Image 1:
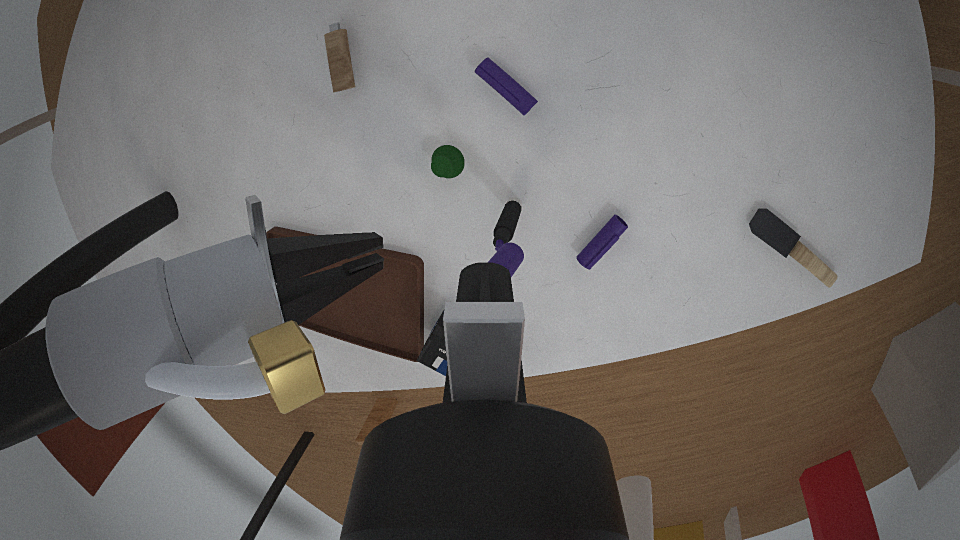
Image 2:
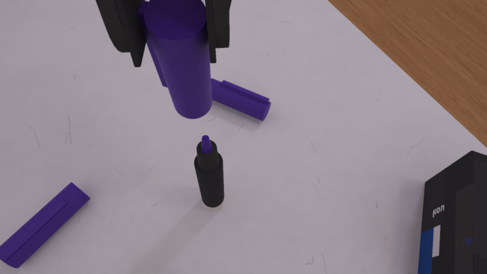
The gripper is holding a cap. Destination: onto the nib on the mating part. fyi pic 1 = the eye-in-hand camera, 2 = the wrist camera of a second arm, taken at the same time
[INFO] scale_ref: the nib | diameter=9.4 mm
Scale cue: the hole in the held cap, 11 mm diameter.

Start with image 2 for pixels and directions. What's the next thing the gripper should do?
Swing the cap's rear end 12.3 degrees away from the viewer, pivoting on its leading end. Move the cap 2.6 mm to the right and 10.3 mm toward the viewer. Then slide it straight on.
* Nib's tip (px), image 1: (497, 249)
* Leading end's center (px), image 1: (512, 253)
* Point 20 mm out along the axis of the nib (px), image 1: (490, 266)
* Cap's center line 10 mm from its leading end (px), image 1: (505, 262)
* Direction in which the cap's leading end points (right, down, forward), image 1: [0.41, -0.47, 0.78]
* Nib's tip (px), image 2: (205, 138)
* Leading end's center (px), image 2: (193, 101)
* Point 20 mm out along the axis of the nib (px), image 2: (201, 107)
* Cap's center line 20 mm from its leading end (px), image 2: (187, 73)
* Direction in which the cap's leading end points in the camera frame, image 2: [-0.07, 0.32, 0.94]
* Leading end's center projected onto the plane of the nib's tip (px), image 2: (195, 117)
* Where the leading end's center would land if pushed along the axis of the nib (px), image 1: (514, 245)
